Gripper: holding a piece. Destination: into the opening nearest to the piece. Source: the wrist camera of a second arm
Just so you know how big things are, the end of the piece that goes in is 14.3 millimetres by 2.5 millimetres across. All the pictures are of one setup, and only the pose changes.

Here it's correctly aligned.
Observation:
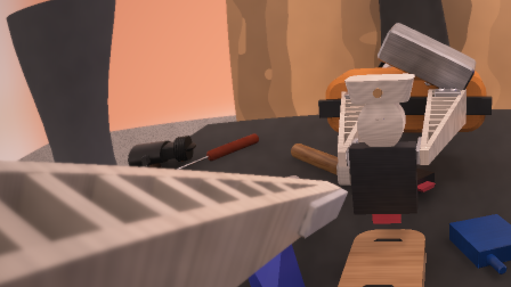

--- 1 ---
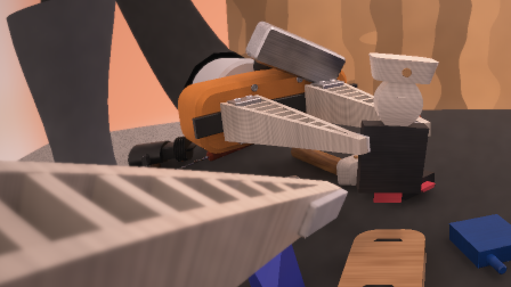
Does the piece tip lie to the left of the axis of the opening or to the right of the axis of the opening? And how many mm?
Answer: 1 mm right

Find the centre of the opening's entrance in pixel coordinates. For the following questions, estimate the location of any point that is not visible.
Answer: [388, 239]
